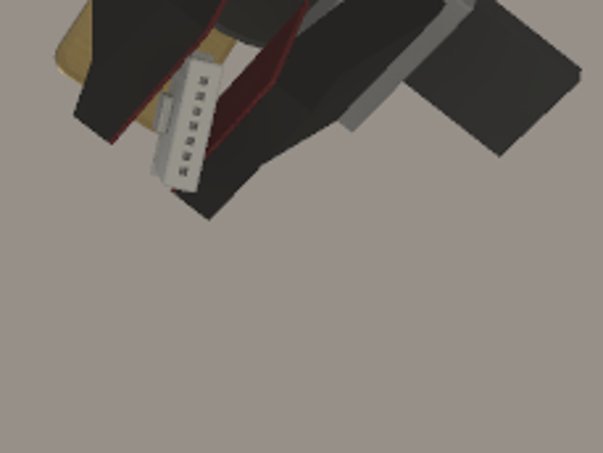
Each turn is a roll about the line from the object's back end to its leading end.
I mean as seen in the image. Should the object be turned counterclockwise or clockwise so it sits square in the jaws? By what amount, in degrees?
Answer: clockwise, 25.3°
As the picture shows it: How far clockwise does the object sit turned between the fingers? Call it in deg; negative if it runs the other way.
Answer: -25.3
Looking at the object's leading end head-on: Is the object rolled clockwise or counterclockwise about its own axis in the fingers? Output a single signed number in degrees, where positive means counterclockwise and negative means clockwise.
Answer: 25.3
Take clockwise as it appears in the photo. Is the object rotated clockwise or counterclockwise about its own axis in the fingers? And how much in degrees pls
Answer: counterclockwise, 25.3°
